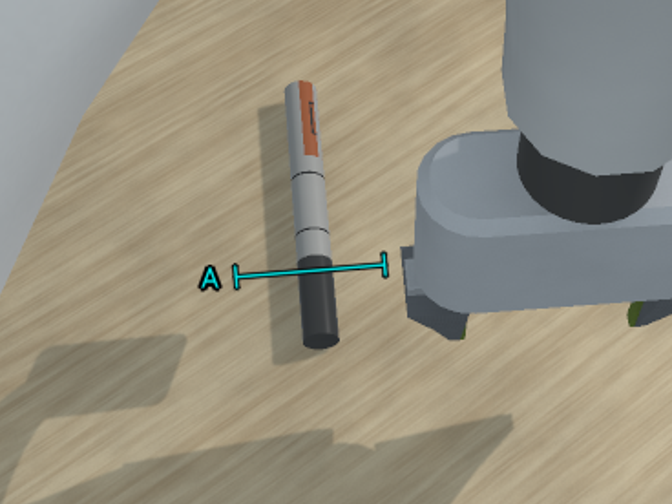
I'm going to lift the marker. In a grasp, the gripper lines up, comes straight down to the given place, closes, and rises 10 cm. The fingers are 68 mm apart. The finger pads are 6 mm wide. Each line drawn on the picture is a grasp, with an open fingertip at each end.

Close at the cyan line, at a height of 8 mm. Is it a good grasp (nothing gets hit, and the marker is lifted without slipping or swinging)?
Yes.
